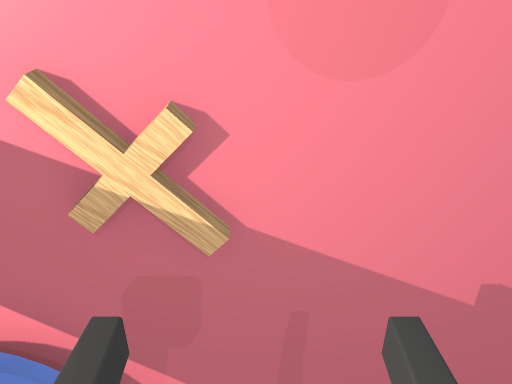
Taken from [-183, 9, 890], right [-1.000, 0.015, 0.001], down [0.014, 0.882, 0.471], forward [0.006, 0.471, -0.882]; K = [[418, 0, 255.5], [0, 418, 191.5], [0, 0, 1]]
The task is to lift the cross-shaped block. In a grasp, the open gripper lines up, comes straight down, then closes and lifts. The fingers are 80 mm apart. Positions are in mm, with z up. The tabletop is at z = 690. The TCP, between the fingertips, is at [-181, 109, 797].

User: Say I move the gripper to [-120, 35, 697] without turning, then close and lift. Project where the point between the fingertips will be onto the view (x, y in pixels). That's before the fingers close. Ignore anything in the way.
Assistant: [111, 39]

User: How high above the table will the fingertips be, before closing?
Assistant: 7 mm

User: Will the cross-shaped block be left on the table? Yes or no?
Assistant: Yes

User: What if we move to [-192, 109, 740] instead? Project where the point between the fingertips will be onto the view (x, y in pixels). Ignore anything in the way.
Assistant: [280, 233]
